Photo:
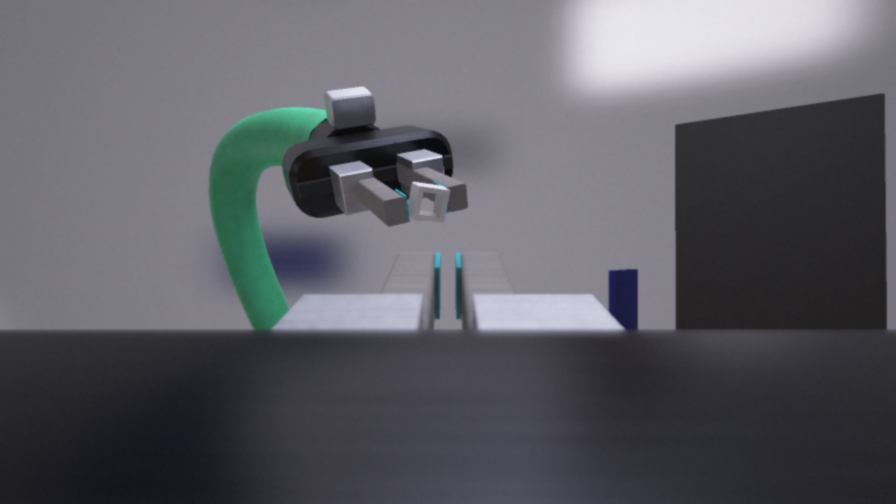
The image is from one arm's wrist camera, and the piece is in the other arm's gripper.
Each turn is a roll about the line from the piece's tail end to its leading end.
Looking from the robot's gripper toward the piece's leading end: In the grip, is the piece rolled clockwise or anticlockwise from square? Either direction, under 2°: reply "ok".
Anticlockwise

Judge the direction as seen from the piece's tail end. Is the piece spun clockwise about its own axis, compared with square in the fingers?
No

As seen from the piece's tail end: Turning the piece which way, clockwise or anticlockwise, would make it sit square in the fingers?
Clockwise

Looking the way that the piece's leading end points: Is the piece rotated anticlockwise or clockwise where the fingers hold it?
Anticlockwise
